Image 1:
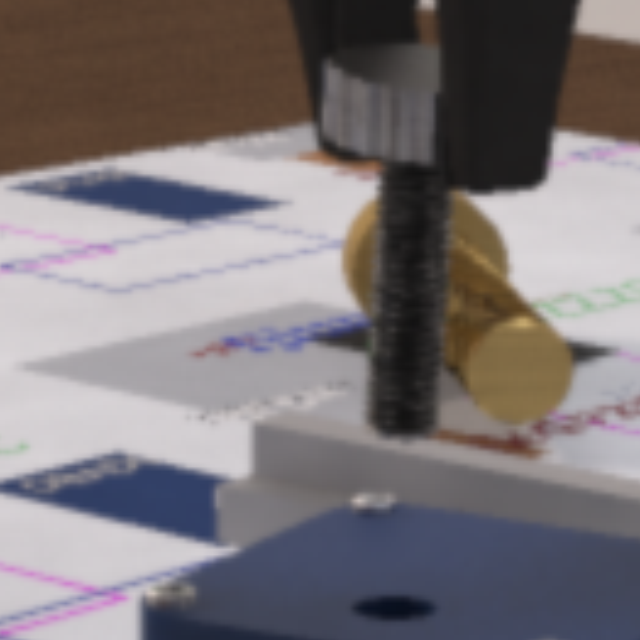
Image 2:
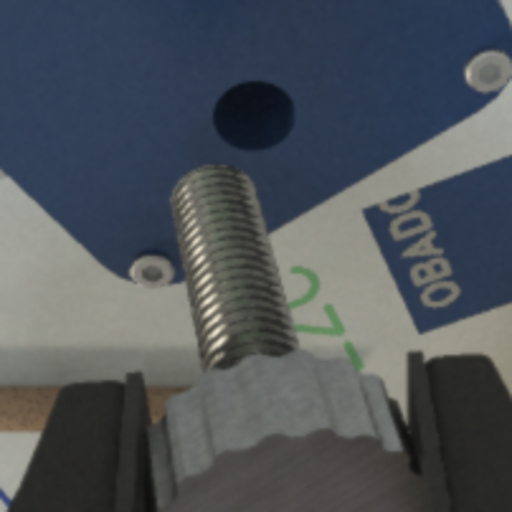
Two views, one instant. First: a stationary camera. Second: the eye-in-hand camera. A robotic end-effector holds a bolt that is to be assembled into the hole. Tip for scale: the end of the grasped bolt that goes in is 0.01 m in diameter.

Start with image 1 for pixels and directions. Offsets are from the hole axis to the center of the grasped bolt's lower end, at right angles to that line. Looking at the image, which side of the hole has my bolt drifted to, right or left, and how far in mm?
Right, 0.7 mm
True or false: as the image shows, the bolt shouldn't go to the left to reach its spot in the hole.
False
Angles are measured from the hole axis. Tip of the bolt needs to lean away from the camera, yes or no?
No
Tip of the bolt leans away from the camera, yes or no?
Yes
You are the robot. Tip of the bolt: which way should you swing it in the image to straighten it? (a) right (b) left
a
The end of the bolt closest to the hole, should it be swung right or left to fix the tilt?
It should be swung right.
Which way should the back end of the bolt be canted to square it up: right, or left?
It should be canted left.
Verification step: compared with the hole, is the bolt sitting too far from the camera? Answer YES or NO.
YES
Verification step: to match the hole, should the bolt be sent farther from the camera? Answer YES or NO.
NO
